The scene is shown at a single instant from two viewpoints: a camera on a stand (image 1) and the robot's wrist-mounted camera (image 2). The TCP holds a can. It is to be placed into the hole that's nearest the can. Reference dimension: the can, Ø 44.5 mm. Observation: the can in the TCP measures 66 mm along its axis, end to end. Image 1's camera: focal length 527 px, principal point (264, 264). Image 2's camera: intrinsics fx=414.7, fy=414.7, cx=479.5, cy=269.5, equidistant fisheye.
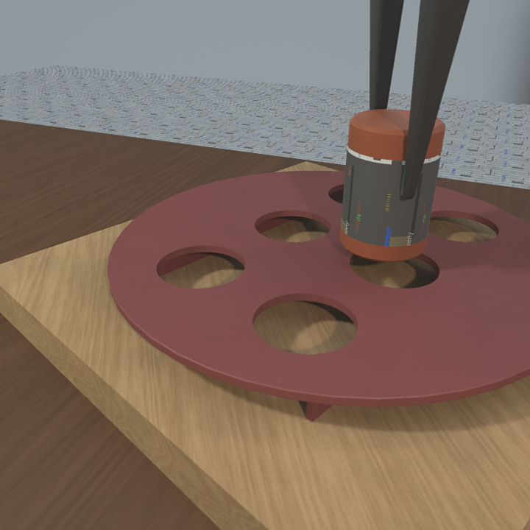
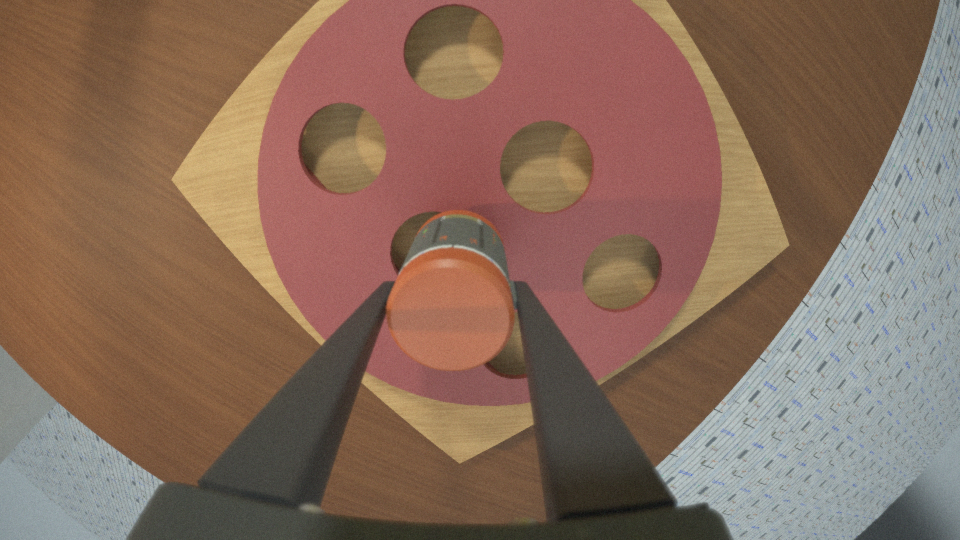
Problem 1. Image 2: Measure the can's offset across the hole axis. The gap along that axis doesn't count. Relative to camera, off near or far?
Near
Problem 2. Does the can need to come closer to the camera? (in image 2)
No.
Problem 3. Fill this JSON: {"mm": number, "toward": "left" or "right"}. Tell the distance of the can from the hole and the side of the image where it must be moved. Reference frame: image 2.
{"mm": 11.4, "toward": "left"}
